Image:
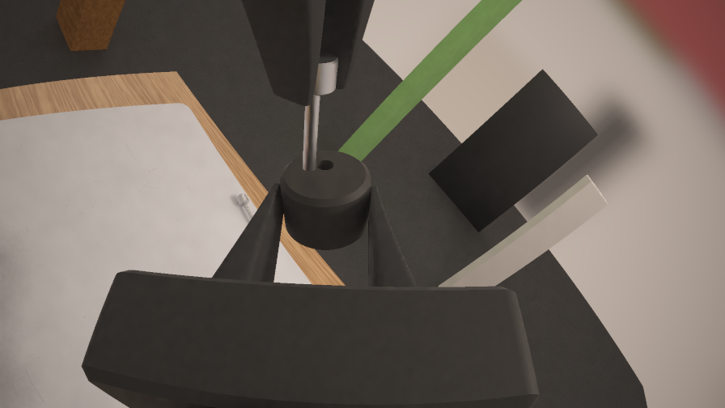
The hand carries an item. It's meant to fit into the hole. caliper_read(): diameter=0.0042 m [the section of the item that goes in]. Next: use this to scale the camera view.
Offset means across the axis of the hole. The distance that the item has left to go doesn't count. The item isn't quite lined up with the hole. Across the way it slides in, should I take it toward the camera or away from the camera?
away

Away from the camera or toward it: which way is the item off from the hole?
toward

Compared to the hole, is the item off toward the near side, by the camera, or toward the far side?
Toward the near side, 5.8 mm.

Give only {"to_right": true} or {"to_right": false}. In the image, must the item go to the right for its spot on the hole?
{"to_right": true}

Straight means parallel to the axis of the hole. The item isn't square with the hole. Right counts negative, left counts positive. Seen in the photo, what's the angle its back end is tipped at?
-4°

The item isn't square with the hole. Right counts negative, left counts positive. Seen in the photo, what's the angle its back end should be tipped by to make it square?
4°

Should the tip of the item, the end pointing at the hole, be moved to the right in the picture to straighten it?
Yes
